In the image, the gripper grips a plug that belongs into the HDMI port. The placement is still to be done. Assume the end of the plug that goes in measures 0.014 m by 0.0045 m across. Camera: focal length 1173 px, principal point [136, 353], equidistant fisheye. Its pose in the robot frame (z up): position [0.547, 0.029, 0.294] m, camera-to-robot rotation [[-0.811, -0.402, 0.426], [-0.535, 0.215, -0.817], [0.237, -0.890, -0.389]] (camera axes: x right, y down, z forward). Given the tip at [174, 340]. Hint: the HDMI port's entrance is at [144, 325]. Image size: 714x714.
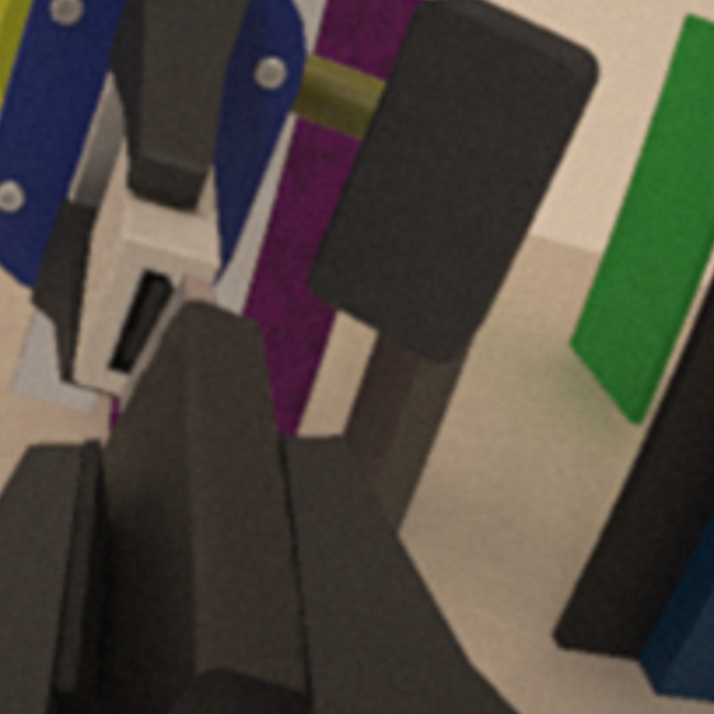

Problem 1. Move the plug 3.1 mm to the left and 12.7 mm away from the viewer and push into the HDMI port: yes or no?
No. Twist the plug 7 degrees anticlockwise, as seen from its rear end. Then make that move, and slide it straight in.
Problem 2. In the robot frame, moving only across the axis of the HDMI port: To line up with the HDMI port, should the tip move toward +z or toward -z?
-z
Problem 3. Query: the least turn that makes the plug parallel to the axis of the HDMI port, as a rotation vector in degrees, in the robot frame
[0, 0, -1]
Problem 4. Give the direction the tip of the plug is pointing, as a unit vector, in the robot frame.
[0.57, -0.81, 0.15]
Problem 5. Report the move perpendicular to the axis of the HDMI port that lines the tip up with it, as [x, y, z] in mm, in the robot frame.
[1.3, -1.6, -12.9]
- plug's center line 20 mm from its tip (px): [179, 474]
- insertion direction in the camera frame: [0.03, -0.53, 0.84]
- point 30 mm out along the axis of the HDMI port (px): [137, 488]
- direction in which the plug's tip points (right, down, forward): [0.01, -0.54, 0.84]
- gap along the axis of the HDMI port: 23.7 mm
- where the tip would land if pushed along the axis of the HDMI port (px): [174, 227]
